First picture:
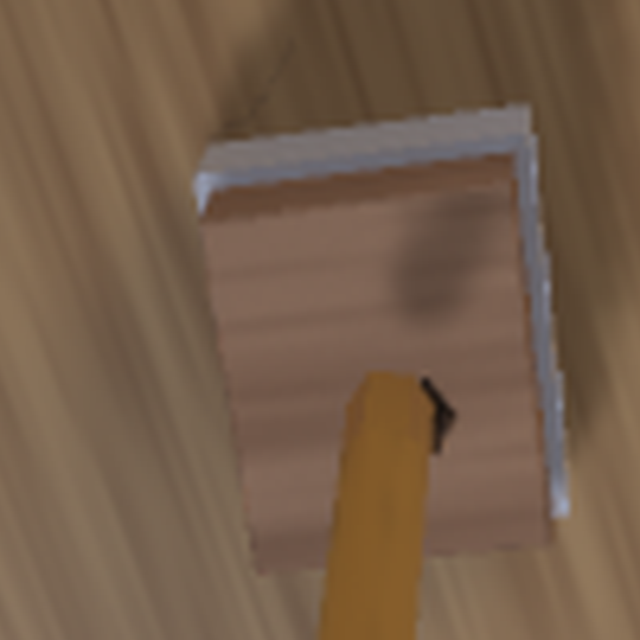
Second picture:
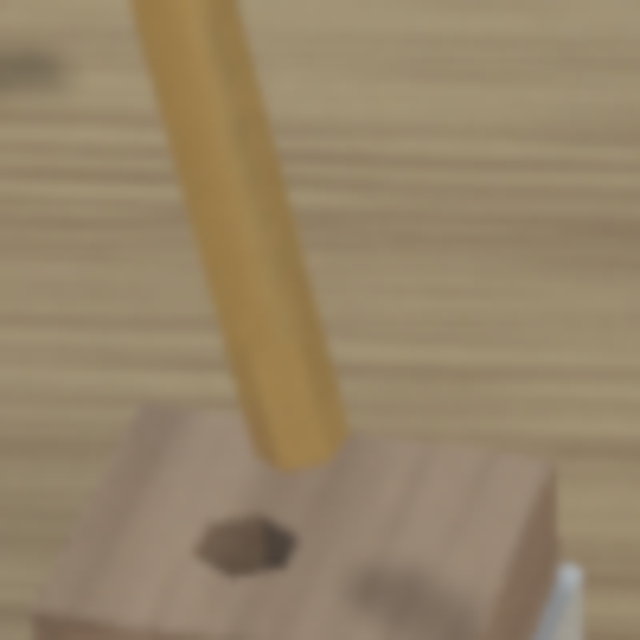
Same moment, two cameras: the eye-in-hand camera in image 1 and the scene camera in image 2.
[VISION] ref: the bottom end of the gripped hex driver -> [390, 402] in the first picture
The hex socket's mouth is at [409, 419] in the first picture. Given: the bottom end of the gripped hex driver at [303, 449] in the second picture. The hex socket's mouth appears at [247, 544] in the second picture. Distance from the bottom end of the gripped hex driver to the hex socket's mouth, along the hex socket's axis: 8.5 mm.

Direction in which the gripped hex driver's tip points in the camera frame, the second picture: [0.20, 0.72, 0.67]
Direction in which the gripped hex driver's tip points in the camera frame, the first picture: [0.09, -0.60, 0.79]
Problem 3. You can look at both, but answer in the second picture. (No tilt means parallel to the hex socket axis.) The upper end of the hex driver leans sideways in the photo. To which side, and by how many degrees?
Left, 10°
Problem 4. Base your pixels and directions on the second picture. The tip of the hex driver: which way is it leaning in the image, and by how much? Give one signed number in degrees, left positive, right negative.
-10°
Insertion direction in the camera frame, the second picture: [0.01, 0.68, 0.73]
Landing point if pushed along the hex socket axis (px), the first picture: [396, 369]
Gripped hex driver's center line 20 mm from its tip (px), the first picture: [376, 538]
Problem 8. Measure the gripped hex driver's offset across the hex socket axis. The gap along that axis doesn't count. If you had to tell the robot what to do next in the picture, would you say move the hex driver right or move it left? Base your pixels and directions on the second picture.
I'd say move it left.
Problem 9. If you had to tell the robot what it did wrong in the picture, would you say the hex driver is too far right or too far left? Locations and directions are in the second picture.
I'd say it's too far right.
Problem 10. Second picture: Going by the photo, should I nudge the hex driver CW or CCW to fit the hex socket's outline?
Nudge it 9° CCW.
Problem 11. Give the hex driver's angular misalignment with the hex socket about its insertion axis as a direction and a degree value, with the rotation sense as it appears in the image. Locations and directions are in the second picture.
clockwise 9 deg
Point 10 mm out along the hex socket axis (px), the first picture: [403, 460]
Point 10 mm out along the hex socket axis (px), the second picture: [239, 427]
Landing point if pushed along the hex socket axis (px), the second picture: [309, 548]
